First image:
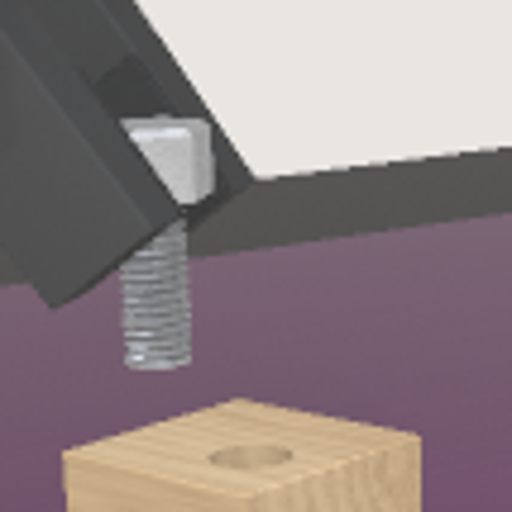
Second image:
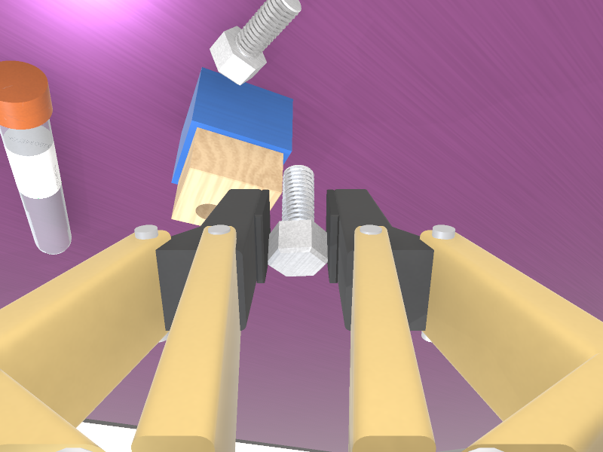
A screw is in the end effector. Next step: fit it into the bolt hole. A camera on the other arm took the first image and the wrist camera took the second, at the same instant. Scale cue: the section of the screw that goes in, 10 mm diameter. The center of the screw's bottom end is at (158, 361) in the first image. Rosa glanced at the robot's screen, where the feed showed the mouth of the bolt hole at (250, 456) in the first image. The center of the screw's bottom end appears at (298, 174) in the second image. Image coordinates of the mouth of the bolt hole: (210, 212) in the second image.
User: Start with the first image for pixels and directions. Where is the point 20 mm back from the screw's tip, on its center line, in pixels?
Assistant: (151, 220)
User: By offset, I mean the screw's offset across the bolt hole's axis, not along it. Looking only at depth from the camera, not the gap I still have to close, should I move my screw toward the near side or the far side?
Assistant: Toward the near side.
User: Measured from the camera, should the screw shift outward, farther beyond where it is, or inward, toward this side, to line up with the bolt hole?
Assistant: Inward
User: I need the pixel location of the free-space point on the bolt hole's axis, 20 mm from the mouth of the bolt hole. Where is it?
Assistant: (245, 297)
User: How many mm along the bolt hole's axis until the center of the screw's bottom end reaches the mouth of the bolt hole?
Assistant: 3.1 mm
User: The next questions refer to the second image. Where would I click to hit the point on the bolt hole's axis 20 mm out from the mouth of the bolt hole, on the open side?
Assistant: (203, 259)
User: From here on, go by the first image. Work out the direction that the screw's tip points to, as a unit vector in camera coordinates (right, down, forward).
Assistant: [0.05, 0.92, 0.38]
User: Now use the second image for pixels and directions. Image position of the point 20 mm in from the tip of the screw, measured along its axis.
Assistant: (298, 226)
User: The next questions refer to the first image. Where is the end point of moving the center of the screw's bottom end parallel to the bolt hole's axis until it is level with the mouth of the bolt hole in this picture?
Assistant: (160, 383)
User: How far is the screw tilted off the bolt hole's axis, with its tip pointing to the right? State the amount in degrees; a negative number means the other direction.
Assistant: 0
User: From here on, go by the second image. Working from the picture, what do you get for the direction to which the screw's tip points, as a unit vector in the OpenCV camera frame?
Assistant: [0.00, -0.84, 0.55]
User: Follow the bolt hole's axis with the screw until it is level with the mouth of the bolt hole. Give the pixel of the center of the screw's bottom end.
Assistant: (298, 166)
